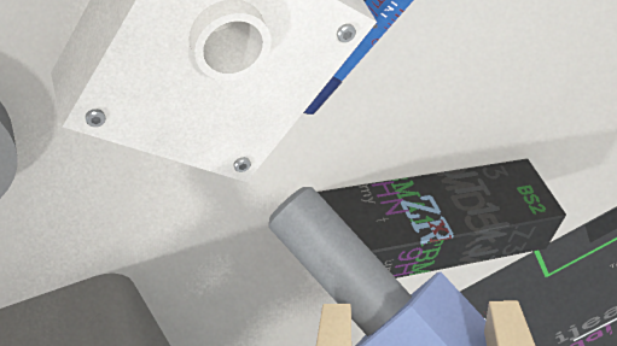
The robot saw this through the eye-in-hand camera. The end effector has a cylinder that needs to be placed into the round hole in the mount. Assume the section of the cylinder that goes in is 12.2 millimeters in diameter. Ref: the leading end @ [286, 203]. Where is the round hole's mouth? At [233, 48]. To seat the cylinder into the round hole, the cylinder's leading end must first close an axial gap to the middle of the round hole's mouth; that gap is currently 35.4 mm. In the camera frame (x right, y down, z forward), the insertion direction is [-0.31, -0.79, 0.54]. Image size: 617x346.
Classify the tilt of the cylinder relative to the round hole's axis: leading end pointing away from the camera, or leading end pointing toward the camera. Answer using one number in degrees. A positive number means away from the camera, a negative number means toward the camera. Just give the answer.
-30.3
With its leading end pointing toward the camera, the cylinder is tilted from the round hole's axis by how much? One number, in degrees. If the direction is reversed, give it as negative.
+30.3
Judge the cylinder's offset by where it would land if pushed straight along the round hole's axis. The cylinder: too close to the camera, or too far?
Too far
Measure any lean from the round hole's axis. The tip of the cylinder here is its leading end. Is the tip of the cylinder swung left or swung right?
It's swung left.
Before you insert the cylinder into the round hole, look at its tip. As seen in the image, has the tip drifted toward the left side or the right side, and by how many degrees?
The left side, 19.1 degrees
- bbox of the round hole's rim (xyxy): [203, 21, 262, 73]
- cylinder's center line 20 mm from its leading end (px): [352, 275]
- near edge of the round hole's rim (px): [223, 24]
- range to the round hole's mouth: 17.2 cm
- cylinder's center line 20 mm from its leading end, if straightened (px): [318, 278]
